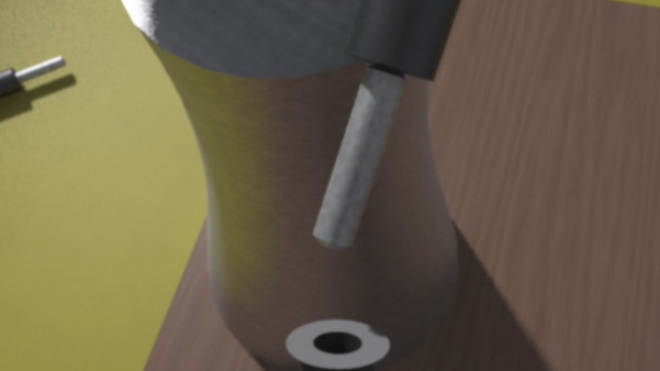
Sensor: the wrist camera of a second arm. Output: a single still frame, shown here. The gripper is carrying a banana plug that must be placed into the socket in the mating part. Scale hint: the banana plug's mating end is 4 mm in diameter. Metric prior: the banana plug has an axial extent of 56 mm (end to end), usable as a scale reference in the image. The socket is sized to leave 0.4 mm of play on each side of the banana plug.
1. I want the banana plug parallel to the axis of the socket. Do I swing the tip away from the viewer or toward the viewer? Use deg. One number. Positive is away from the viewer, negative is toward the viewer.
+5

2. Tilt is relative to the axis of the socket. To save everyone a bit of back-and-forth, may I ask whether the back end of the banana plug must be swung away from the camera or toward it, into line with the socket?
Toward

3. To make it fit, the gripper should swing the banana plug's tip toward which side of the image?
Right

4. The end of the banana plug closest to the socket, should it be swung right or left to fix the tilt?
It should be swung right.

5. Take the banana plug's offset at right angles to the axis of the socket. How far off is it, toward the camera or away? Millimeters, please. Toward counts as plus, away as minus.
-3.9 mm
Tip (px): (330, 244)
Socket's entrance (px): (337, 343)
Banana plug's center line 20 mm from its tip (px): (395, 46)
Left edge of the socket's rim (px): (312, 342)
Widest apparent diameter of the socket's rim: 49 px
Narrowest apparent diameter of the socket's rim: 23 px
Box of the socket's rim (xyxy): [313, 331, 362, 354]
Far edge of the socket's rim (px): (337, 331)
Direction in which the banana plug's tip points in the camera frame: [-0.30, 0.94, 0.17]
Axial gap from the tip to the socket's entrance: 8.6 mm
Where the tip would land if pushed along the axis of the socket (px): (330, 325)
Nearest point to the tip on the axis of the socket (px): (338, 258)
